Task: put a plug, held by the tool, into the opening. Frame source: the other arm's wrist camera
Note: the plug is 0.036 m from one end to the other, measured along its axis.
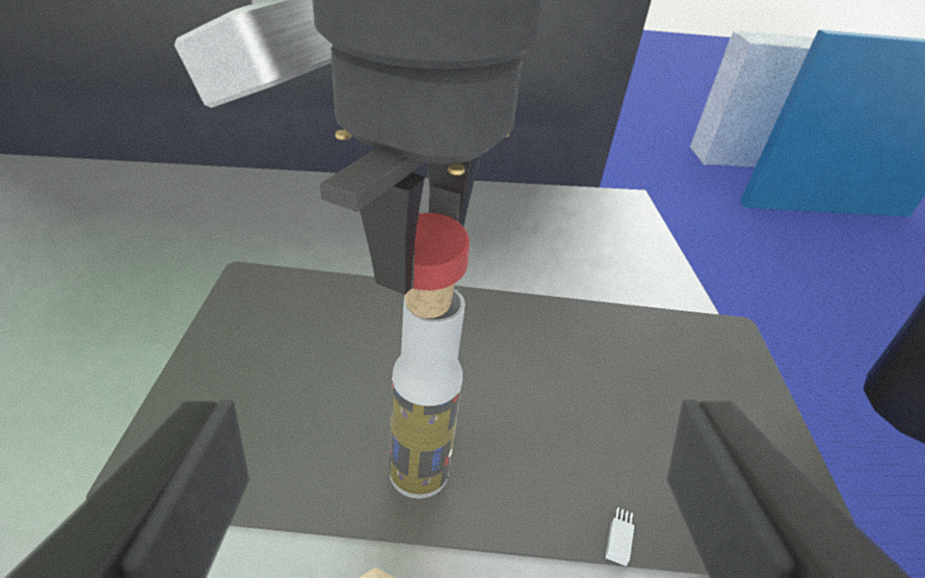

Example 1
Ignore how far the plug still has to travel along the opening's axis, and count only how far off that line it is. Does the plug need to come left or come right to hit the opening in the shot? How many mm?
Right, 2.5 mm

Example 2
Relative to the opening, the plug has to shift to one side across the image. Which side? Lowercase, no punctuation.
right

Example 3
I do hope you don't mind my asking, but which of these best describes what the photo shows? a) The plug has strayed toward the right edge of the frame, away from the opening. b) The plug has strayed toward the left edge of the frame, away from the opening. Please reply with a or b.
b

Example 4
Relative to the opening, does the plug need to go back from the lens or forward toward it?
Back from the lens, 4.9 mm.

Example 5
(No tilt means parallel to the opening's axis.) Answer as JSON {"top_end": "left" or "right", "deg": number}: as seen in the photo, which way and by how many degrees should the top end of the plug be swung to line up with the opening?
{"top_end": "right", "deg": 4}

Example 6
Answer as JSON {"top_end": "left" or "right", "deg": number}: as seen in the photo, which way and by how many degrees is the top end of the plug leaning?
{"top_end": "left", "deg": 4}

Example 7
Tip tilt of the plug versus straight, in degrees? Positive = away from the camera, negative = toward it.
+8°

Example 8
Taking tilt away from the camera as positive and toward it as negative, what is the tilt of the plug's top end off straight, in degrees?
-8°

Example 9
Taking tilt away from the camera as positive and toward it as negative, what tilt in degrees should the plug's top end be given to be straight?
+8°
